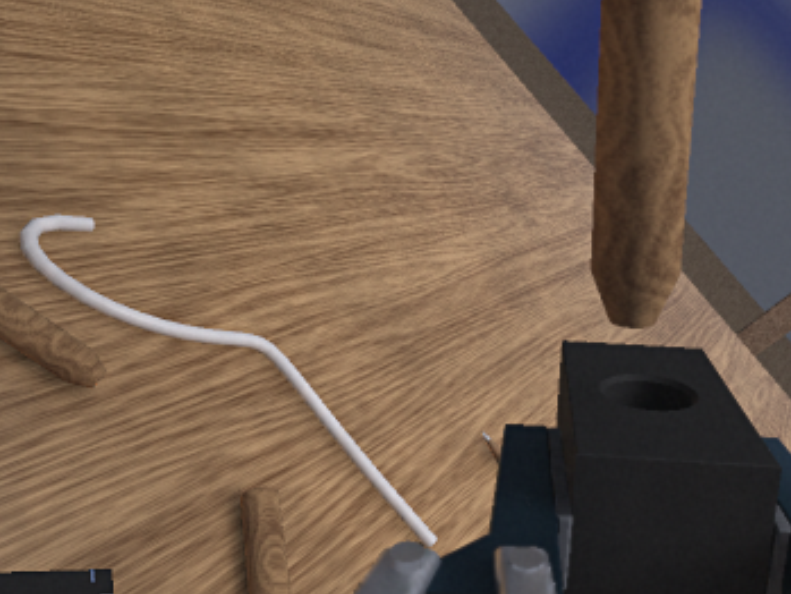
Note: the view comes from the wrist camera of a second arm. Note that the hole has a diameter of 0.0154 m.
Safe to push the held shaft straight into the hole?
Not yet. Swing the held shaft's back end 5 degrees farther from the camera, pivoting on its tip. Move the held shaft 3.9 mm right. Then push it straight in.
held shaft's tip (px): [632, 319]
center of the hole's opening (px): [648, 391]
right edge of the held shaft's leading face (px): [655, 321]
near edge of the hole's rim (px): [647, 407]
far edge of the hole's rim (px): [649, 376]
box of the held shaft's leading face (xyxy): [608, 311, 655, 328]
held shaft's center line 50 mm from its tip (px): [649, 13]
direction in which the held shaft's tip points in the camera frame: [0.00, 0.95, 0.32]
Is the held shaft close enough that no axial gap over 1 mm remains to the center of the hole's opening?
no
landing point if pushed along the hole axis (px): [625, 389]
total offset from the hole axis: 3.9 mm
